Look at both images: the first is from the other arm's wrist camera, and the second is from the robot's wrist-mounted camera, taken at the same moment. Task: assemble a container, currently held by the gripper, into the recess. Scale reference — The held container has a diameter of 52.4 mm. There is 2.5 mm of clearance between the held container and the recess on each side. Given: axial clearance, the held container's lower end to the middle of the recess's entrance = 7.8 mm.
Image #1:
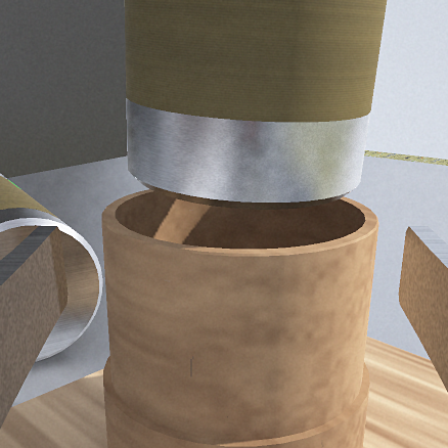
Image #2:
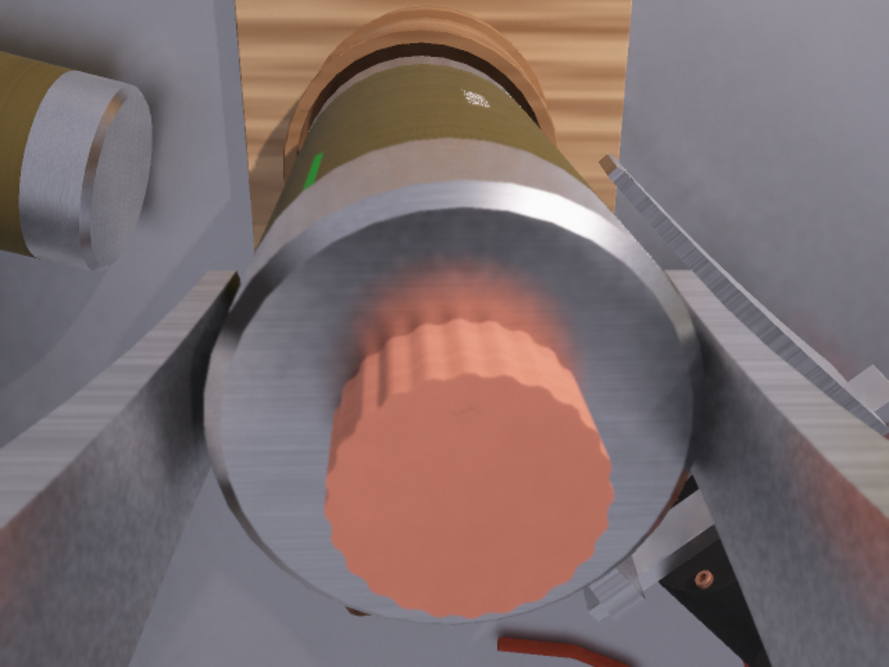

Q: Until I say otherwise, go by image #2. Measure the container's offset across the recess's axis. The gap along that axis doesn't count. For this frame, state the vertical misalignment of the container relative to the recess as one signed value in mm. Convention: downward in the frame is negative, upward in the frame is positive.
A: +0.7 mm

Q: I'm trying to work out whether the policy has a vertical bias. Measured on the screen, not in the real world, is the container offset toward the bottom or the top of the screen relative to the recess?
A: Top

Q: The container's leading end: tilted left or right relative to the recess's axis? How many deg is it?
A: Left, 4°

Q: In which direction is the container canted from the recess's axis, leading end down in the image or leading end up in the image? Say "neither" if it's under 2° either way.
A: neither

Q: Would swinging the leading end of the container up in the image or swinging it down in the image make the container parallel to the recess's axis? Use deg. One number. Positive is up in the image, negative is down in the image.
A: -1

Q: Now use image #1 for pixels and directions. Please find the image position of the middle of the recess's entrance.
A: [240, 210]

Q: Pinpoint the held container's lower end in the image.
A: [243, 176]

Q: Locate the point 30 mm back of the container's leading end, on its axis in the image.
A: [252, 36]

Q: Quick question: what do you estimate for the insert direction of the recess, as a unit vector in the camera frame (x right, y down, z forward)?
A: [-0.02, 0.93, 0.36]

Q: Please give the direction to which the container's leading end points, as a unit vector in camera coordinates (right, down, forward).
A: [-0.06, 0.91, 0.41]

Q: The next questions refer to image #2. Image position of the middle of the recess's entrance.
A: [422, 175]

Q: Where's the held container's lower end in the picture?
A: [421, 179]

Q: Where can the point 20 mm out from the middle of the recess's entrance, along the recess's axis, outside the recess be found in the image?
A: [419, 196]

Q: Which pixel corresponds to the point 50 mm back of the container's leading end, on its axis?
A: [432, 249]

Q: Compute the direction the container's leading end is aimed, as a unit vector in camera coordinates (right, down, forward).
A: [-0.06, -0.40, 0.91]

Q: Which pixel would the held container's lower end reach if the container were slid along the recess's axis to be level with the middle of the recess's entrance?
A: [422, 172]

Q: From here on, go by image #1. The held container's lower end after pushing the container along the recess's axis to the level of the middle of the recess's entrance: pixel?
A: [242, 210]

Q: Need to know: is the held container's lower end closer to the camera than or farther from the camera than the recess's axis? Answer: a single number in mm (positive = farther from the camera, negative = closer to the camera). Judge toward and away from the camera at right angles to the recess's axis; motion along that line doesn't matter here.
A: 0.4
